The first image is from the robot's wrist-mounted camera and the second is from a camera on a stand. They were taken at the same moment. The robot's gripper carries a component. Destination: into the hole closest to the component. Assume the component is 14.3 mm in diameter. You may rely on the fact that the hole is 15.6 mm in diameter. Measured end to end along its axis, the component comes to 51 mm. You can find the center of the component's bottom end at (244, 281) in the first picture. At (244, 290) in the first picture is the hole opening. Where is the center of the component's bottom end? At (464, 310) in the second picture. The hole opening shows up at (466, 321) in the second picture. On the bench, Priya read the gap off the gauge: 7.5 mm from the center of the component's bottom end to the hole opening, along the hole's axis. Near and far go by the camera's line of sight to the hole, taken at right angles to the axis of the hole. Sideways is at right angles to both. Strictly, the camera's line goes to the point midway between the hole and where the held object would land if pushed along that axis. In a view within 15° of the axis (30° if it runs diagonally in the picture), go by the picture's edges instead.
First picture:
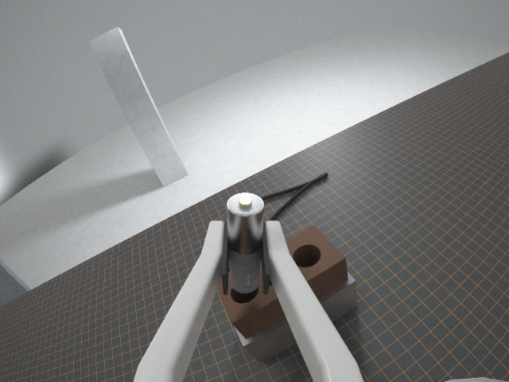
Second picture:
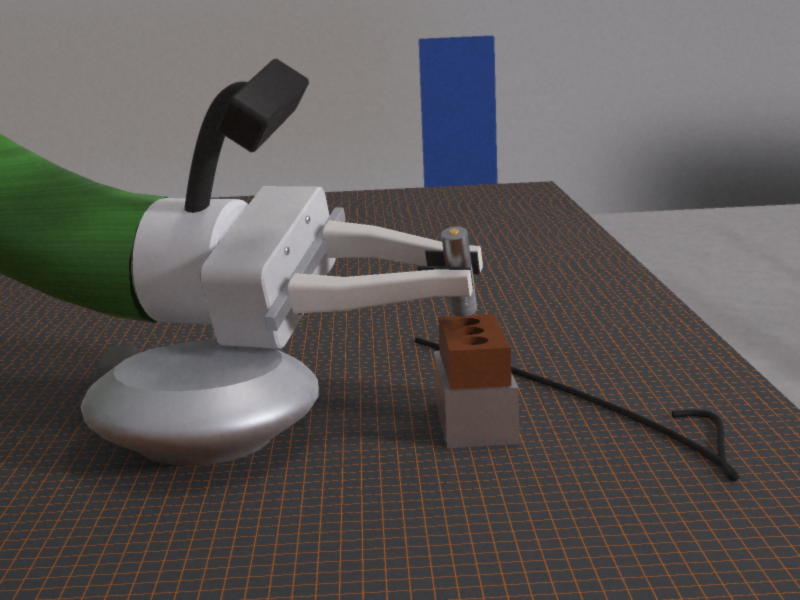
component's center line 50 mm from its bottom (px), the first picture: (245, 203)
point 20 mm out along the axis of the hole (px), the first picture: (230, 268)
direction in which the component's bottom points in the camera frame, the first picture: [-0.03, 0.82, 0.58]
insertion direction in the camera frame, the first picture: [0.30, 0.77, 0.56]
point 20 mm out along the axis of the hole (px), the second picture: (465, 286)
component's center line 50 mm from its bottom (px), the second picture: (454, 232)
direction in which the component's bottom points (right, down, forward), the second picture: [0.14, 0.83, 0.54]
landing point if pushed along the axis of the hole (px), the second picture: (464, 322)
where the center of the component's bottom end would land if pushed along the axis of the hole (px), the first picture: (249, 289)
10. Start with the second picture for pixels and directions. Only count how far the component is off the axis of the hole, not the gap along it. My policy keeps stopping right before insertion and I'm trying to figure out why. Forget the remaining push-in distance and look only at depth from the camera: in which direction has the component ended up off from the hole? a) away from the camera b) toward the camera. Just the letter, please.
b
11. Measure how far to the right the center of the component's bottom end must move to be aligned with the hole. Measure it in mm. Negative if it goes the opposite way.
0.8
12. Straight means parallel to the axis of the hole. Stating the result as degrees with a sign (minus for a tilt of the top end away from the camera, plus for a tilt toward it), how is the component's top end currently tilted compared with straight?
+19°
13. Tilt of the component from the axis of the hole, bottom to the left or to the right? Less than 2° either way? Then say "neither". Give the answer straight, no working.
right
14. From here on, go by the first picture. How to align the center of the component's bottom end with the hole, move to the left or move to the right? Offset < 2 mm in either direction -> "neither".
left
